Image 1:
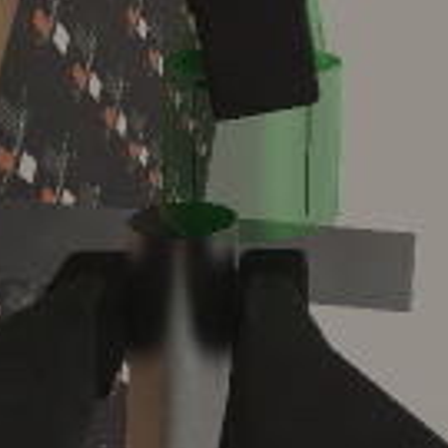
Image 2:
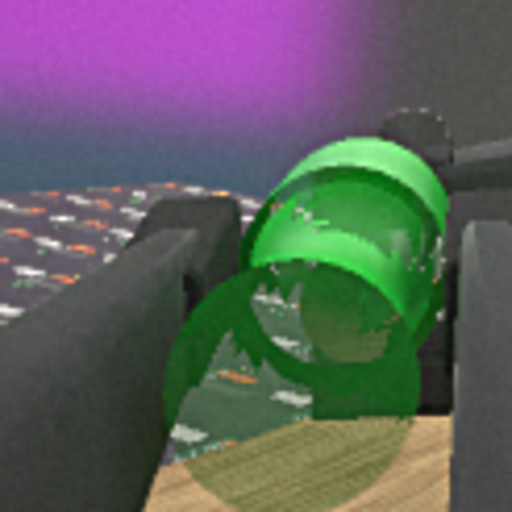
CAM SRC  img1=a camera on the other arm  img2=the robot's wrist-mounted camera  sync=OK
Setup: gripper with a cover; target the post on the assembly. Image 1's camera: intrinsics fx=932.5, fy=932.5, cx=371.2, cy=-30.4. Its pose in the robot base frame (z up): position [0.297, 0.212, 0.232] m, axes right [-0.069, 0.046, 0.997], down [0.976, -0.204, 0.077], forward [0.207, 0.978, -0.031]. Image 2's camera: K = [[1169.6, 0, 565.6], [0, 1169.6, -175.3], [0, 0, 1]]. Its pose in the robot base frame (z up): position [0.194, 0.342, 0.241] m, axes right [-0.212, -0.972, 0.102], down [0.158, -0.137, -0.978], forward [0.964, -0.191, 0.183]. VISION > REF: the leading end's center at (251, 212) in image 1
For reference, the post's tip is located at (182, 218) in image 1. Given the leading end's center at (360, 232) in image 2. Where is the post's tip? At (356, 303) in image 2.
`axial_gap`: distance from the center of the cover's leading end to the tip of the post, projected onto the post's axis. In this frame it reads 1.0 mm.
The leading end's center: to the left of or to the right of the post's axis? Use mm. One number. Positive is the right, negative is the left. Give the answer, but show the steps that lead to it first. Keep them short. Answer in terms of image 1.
Leading end at (251, 212), post at (182, 218)
Gap along the axis ≈ 1.0 mm
Pushed straight on, it lands at (250, 219)
Its miss has a component of 68.2 px to the right
Scale that way ≈ 7.32 px/mm
Offset = 68.2 / 7.32 = 9.3 mm
So: +9.3

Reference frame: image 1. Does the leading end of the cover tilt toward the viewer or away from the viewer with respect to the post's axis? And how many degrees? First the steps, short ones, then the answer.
If it were straight, the cover would be seen about 71° from end-on
It's seen about 71° from end-on
Its rear end leans 71 - 71 = 0°
So: 0°
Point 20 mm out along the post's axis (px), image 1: (183, 76)
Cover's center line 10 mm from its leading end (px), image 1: (251, 141)
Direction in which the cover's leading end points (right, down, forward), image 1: [-0.02, 1.00, 0.07]
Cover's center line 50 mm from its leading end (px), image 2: (306, 355)
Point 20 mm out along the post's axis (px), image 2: (339, 352)
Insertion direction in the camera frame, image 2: [-0.08, 0.12, 0.99]
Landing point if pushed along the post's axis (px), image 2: (361, 230)

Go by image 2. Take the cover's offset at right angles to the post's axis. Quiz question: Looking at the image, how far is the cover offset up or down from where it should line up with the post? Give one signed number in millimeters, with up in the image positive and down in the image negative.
+9.4 mm

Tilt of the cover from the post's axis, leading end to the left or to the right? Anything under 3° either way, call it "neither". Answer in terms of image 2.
neither
